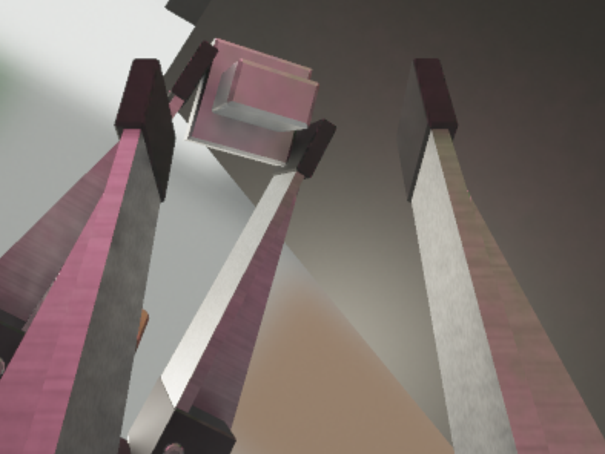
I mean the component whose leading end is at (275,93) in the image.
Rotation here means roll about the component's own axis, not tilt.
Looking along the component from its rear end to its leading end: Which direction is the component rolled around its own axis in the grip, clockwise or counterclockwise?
clockwise
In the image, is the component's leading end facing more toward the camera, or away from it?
toward
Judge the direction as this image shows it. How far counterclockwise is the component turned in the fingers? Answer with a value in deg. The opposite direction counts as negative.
16
